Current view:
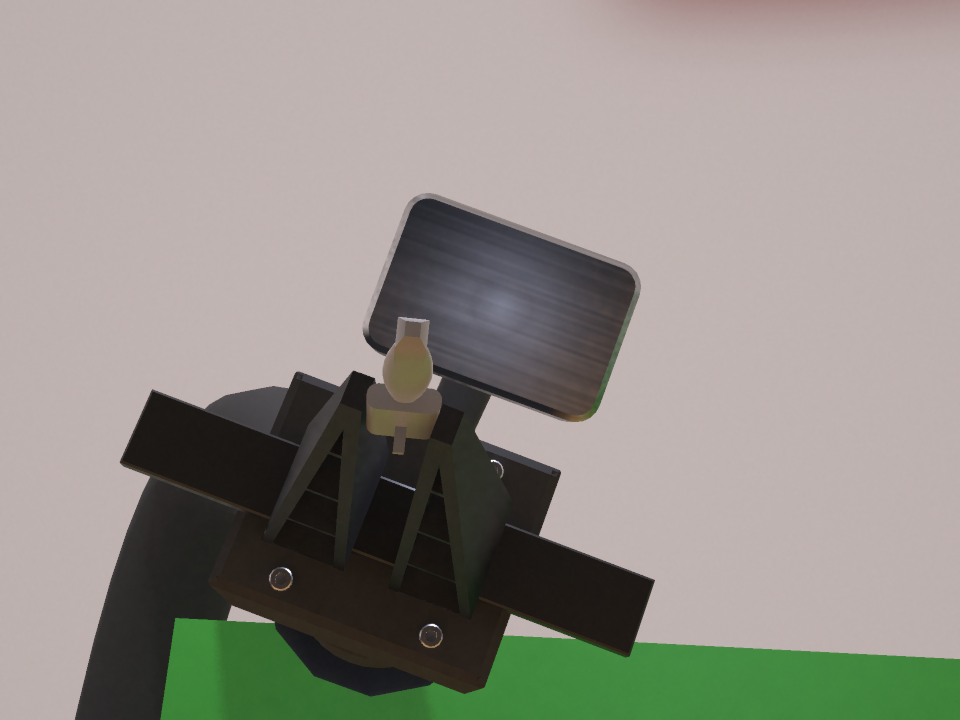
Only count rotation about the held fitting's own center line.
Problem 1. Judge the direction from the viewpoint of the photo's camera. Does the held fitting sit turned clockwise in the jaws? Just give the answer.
No
